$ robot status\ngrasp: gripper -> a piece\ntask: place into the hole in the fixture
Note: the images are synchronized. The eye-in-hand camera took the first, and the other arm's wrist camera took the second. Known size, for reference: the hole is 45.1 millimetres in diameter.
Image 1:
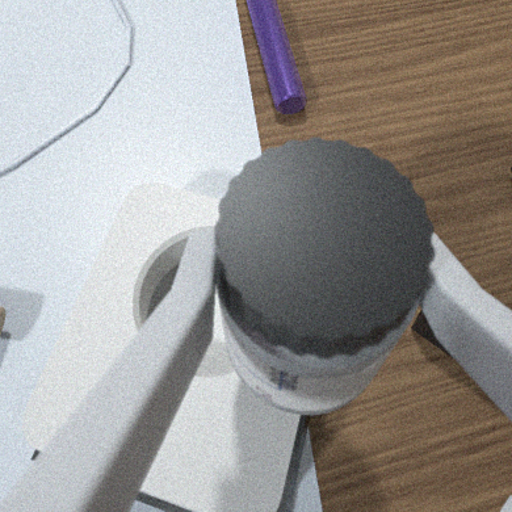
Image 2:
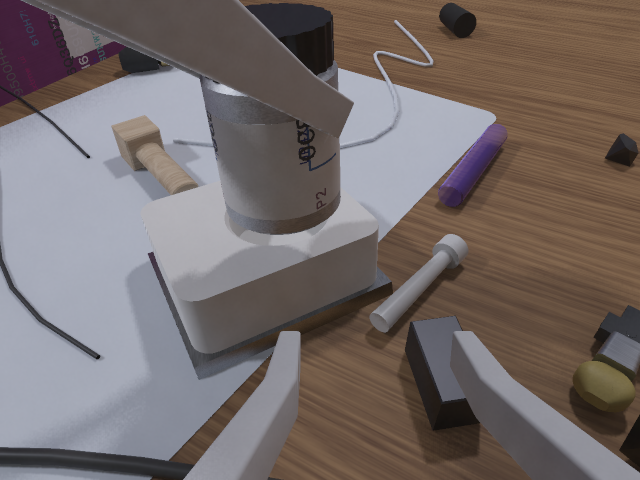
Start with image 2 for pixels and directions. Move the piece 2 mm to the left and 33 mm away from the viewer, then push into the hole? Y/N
Yes. It's already straight, so go ahead.
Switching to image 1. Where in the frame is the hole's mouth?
(208, 295)
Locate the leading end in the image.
(302, 330)
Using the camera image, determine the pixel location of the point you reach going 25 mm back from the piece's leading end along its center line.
(309, 298)
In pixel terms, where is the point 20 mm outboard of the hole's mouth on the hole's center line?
(204, 272)
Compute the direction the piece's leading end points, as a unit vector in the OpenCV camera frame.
[0.03, 0.59, 0.81]
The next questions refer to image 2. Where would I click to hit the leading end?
(283, 203)
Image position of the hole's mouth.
(278, 211)
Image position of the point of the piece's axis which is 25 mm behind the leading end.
(276, 140)
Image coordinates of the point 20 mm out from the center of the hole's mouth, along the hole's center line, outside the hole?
(274, 172)
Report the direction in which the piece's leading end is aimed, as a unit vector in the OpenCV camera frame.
[0.05, 0.78, 0.62]
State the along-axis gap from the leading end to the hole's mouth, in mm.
26
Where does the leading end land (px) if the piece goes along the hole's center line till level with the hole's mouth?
(289, 257)
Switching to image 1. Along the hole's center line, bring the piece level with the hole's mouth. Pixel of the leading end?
(297, 356)
